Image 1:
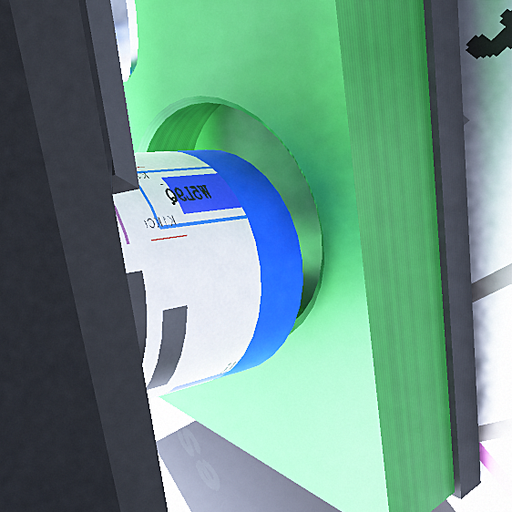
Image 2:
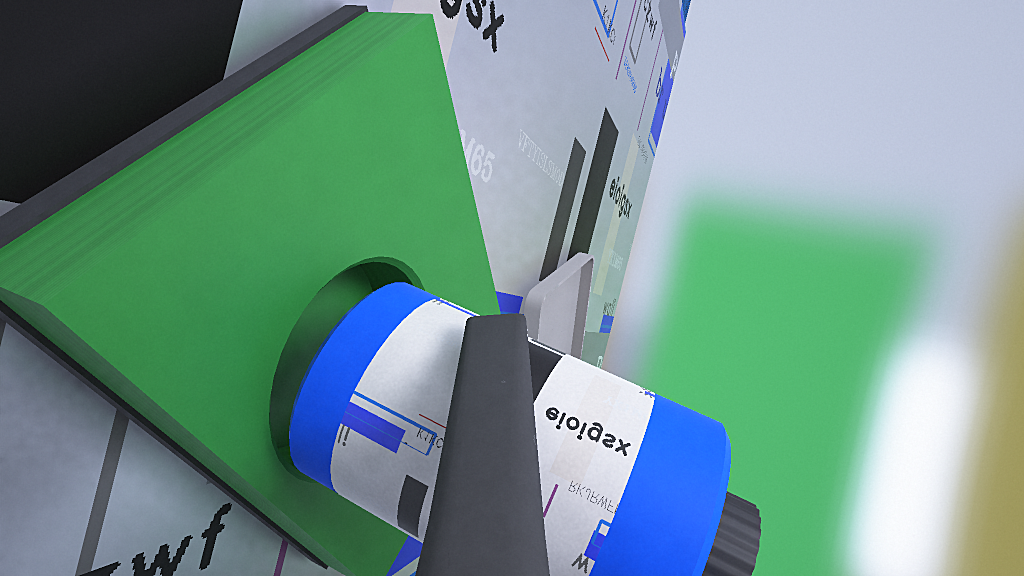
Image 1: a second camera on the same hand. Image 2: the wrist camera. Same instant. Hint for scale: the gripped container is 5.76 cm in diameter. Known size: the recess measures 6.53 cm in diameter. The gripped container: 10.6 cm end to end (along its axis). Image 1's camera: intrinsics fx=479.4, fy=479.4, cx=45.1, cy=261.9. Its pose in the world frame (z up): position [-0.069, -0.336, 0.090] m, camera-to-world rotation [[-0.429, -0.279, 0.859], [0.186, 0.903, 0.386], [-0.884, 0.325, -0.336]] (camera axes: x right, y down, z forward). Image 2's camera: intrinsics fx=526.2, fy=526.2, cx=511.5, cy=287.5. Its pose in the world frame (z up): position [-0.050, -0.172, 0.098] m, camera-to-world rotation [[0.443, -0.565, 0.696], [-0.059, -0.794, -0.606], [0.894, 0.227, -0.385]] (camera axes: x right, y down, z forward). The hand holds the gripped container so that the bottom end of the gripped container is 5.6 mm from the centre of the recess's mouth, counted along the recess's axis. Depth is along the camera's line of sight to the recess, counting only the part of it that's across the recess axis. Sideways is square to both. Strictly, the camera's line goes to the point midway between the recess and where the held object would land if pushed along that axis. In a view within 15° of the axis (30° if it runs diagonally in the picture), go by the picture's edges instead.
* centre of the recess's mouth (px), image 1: (207, 226)
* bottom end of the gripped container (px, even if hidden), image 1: (210, 260)
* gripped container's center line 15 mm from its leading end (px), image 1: (164, 268)
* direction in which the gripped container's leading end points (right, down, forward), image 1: [0.91, -0.13, 0.40]
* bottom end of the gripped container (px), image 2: (360, 374)
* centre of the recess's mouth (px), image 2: (364, 368)
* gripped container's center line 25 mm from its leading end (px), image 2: (435, 412)
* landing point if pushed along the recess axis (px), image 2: (344, 368)
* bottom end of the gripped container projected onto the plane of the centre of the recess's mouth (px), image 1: (226, 254)
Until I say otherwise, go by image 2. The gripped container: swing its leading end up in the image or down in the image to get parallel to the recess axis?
down
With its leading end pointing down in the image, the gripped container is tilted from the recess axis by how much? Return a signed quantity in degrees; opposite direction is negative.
-6
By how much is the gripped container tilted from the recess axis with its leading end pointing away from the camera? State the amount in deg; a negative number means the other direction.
-10
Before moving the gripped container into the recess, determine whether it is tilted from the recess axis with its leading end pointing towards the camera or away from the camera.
towards
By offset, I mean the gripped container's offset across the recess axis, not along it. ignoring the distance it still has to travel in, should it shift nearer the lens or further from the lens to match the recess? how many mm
further from the lens, 9 mm
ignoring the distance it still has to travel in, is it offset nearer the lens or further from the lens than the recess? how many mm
nearer the lens, 9 mm
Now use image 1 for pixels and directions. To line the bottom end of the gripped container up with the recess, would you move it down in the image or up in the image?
up
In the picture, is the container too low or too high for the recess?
It's too low in the picture.
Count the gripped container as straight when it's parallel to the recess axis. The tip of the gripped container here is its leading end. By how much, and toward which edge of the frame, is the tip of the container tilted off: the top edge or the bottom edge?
10° toward the bottom edge
